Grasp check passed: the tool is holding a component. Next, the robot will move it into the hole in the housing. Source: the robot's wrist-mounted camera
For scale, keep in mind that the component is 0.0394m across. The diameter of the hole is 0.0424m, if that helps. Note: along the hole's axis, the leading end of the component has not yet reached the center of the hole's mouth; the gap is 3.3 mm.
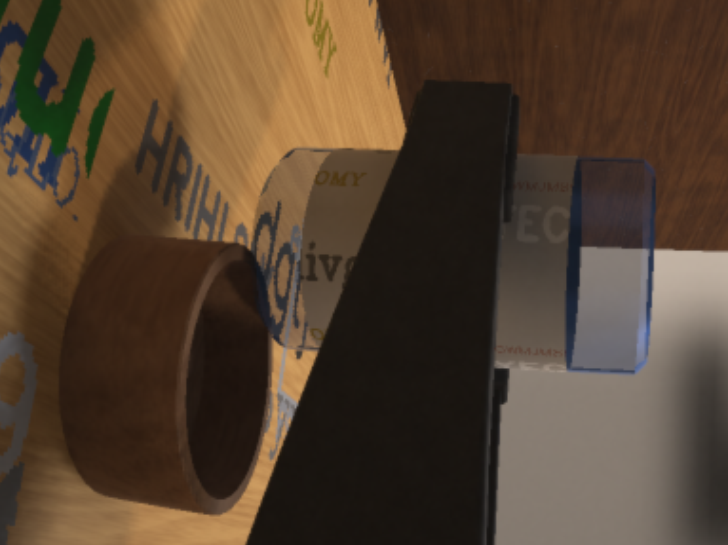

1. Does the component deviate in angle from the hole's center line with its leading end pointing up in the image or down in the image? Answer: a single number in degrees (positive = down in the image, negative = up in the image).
-0.6
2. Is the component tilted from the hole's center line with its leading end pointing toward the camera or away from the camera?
Away
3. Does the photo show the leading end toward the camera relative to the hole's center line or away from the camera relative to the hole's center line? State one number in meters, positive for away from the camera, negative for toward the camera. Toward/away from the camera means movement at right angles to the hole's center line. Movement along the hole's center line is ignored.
+0.0182
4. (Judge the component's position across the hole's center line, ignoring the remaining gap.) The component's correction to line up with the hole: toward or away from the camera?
Toward
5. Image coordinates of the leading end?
(288, 247)
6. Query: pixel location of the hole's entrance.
(232, 380)
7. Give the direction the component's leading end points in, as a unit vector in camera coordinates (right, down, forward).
[-0.99, -0.03, 0.14]
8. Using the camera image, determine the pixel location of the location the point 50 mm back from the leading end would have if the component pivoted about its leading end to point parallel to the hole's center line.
(546, 262)
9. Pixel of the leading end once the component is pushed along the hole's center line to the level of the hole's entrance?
(273, 246)
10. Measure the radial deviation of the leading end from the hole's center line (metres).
0.0312 m
